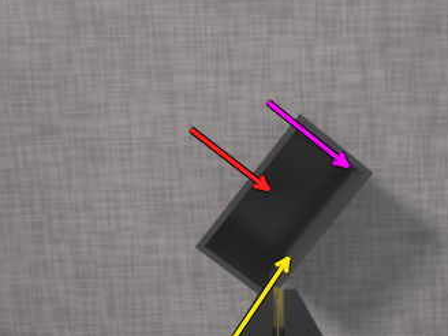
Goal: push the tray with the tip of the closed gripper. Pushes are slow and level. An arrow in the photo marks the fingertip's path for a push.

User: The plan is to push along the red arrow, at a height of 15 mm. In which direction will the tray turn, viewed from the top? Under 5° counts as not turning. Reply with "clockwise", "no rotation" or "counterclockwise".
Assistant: no rotation
